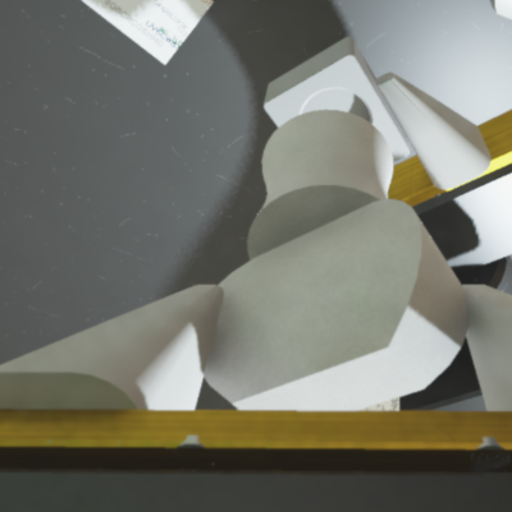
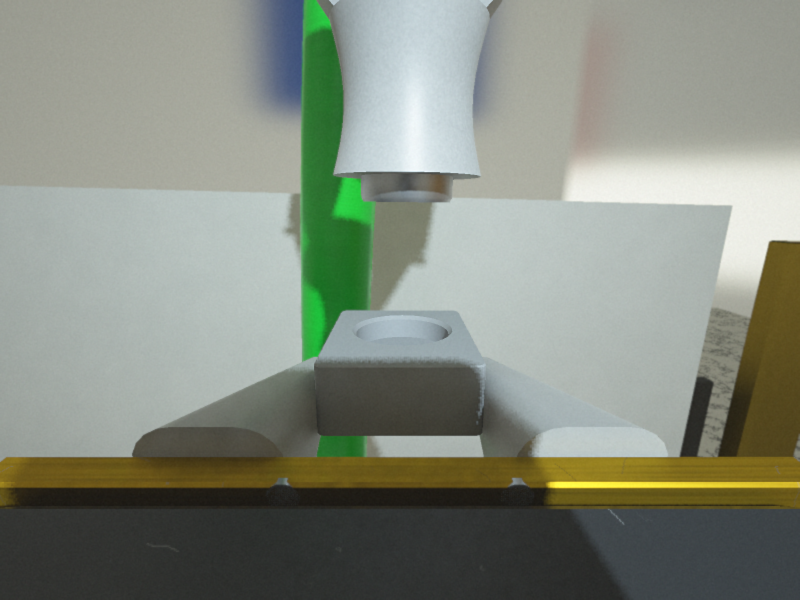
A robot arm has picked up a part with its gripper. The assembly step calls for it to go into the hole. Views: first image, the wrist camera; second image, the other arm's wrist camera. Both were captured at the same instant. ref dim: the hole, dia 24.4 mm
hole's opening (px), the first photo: [335, 122]
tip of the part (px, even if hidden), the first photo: [327, 157]
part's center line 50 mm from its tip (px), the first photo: [326, 276]
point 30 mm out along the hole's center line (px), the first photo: [335, 169]
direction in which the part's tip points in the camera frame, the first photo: [0.01, -0.64, 0.77]
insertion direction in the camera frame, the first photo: [0.02, -0.64, 0.77]
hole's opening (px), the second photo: [402, 328]
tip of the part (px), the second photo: [406, 202]
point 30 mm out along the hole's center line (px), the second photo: [402, 213]
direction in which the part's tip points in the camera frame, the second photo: [-0.01, 0.97, 0.24]
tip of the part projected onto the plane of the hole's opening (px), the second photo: [406, 321]
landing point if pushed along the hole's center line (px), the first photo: [328, 106]
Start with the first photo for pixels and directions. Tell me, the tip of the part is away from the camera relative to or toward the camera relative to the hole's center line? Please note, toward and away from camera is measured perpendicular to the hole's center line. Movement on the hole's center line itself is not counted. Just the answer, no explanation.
toward
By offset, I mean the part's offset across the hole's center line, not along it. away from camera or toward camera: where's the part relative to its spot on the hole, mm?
toward camera, 6 mm
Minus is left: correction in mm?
2 mm
